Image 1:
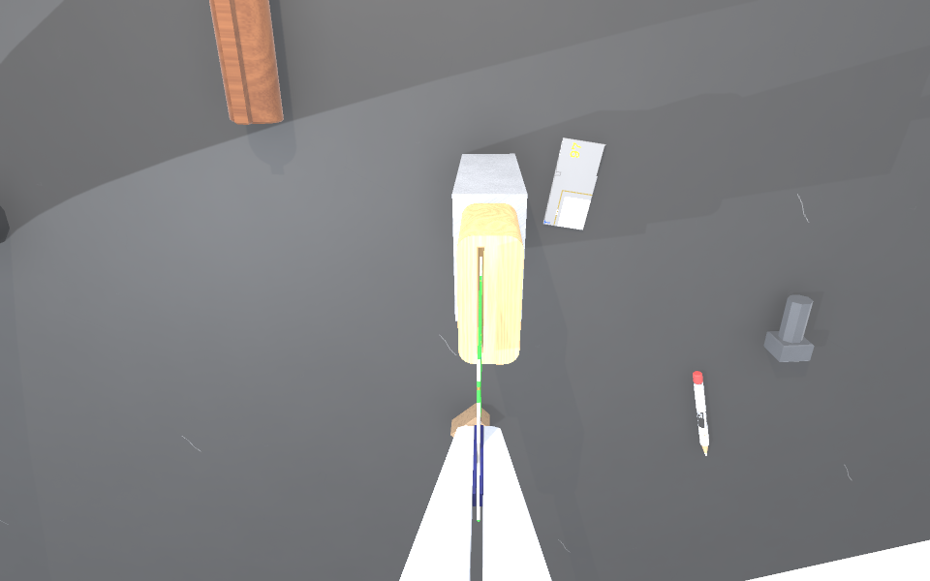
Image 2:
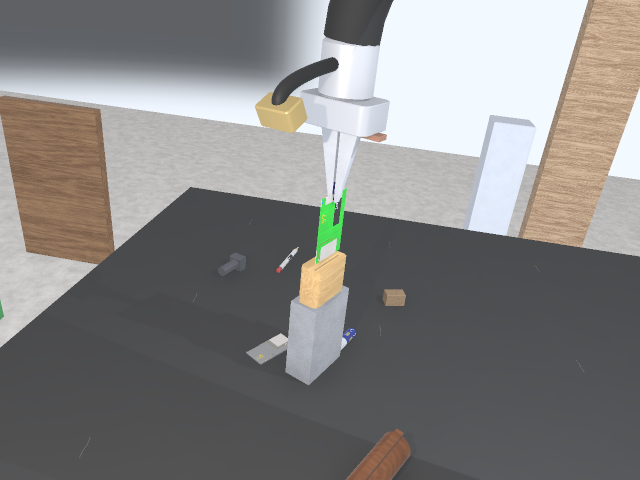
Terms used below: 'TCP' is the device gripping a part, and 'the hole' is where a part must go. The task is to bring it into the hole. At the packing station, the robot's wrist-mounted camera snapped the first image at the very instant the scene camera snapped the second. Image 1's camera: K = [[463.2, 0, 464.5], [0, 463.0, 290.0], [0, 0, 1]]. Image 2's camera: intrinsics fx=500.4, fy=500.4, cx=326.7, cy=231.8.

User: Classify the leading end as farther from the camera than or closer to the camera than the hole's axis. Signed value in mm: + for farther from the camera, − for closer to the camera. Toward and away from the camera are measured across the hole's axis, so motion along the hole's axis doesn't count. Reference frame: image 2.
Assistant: 0.1
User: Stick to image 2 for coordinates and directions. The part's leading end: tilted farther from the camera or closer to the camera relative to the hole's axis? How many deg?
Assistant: 0°
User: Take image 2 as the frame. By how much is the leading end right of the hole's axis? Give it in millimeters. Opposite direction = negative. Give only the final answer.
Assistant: -0.1
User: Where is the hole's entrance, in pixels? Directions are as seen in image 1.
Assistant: [480, 303]
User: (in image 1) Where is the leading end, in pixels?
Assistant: [481, 311]
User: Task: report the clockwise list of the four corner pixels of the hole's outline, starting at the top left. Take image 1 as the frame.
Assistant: [478, 247], [484, 247], [483, 353], [478, 353]
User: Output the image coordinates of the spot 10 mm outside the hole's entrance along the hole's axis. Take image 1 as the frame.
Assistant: [480, 314]
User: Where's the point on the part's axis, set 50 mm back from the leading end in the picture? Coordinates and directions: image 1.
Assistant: [479, 380]
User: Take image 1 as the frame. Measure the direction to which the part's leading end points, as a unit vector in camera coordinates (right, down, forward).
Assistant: [0.04, -0.44, 0.89]
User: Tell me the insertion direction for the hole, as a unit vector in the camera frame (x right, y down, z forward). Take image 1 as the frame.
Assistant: [0.04, -0.44, 0.89]
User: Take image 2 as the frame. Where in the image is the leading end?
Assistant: [327, 256]
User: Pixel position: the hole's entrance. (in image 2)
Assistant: [327, 261]
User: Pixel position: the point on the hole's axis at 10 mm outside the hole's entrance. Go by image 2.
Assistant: [327, 255]
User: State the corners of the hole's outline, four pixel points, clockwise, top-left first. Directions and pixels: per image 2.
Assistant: [313, 269], [338, 253], [339, 254], [315, 270]
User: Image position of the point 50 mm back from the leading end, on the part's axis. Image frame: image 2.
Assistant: [331, 220]
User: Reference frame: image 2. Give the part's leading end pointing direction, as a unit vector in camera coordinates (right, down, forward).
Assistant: [-0.10, 0.89, 0.44]
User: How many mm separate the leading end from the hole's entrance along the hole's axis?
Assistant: 7.6 mm
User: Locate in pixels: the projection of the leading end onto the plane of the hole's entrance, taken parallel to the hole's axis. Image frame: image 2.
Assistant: [327, 261]
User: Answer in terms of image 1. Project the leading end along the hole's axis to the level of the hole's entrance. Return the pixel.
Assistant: [481, 303]
